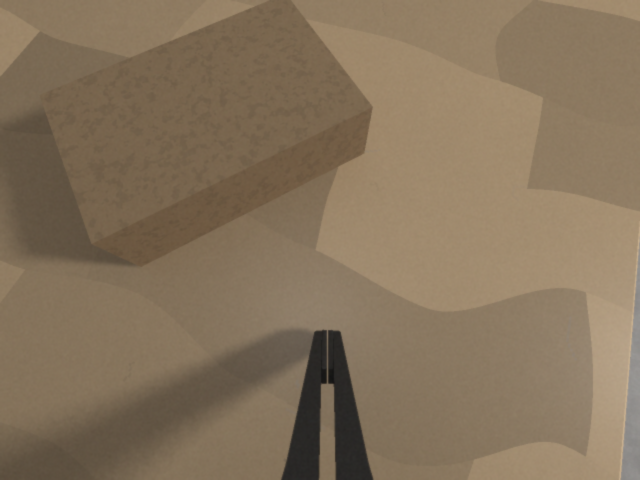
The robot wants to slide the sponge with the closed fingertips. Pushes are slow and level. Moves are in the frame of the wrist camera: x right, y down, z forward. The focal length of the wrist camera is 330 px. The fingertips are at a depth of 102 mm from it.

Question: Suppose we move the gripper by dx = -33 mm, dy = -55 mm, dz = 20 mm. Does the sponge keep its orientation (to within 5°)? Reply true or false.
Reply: true
